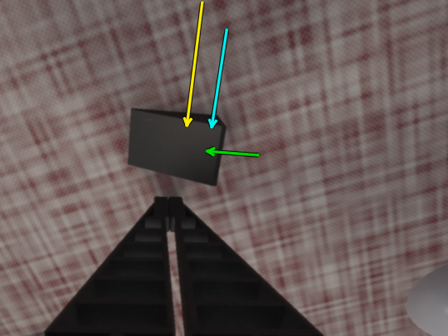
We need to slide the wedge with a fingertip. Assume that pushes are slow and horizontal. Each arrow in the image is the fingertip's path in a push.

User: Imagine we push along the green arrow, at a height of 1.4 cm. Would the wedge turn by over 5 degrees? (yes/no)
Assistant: no
